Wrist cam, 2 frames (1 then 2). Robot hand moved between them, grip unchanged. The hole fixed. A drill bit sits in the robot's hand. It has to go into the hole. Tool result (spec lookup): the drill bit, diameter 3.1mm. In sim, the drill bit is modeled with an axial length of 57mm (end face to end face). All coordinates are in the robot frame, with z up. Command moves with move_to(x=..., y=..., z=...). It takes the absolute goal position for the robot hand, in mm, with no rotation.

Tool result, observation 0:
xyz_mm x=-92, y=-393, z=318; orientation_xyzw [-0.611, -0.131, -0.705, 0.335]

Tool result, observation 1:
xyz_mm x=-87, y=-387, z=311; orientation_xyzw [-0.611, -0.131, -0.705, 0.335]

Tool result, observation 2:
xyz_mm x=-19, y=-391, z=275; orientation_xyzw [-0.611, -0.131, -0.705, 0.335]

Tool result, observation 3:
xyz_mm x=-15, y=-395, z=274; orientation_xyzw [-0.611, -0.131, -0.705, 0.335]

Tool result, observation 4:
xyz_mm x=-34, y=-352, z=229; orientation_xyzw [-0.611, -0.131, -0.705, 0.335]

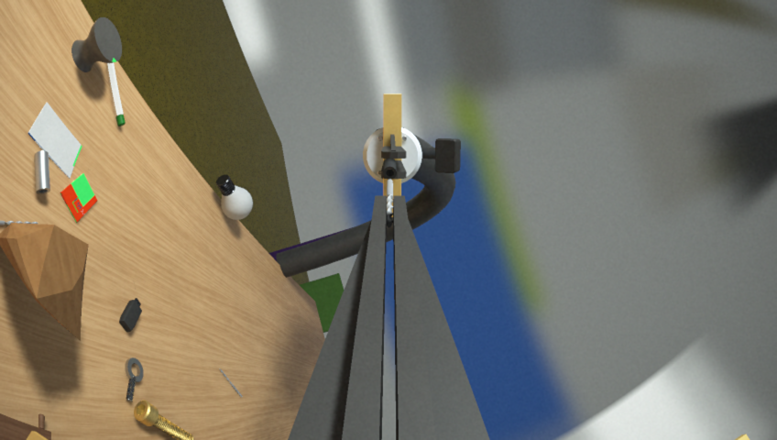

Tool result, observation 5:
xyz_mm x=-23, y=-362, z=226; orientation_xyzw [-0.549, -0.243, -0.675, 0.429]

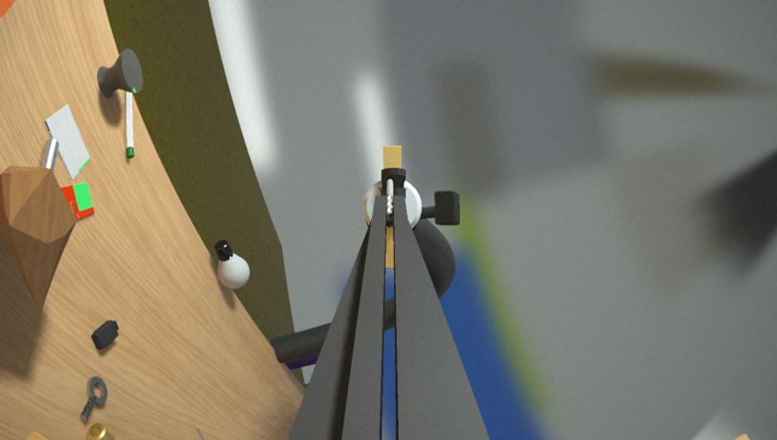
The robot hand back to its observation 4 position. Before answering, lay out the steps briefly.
Now at x=-23, y=-362, z=226
Move by x=-11, y=10, z=3
x: -23 - 11 = -34
y: -362 + 10 = -352
z: 226 + 3 = 229
=> move_to(x=-34, y=-352, z=229)

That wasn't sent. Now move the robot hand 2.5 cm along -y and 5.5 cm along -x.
move_to(x=-78, y=-387, z=226)
